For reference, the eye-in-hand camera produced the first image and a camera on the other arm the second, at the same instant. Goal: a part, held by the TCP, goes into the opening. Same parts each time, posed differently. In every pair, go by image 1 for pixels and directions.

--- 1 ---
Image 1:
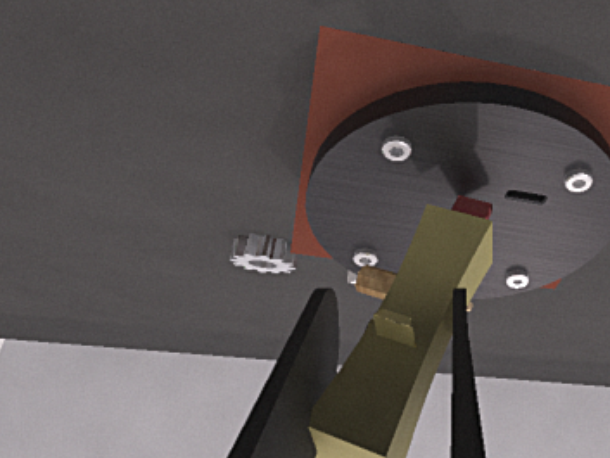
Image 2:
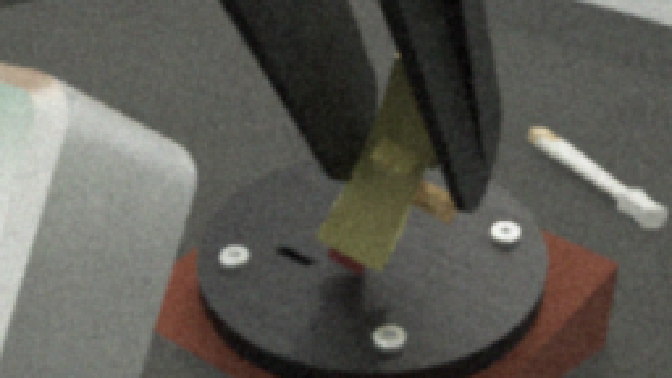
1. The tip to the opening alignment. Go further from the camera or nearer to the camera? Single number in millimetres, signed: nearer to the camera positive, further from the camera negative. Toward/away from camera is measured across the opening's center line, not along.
-1.4
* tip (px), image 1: (475, 202)
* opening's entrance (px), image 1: (526, 197)

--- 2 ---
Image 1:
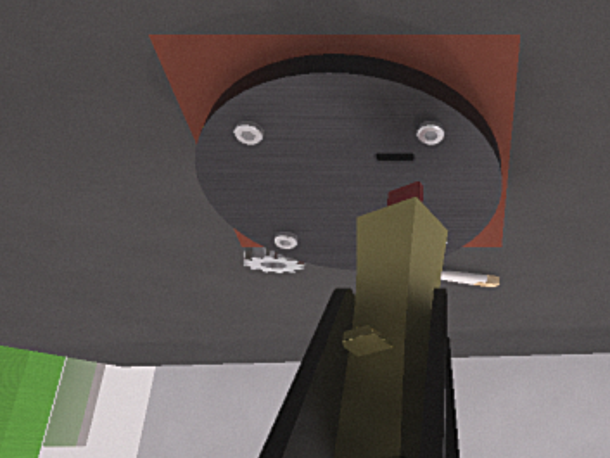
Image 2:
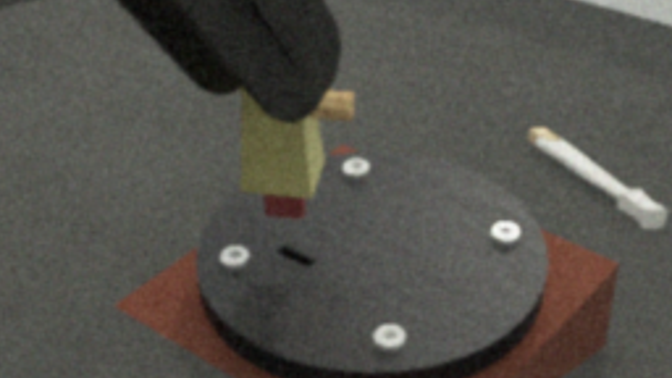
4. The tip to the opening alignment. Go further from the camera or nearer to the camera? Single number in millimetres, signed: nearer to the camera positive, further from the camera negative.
0.4
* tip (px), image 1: (405, 188)
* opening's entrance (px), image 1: (394, 158)
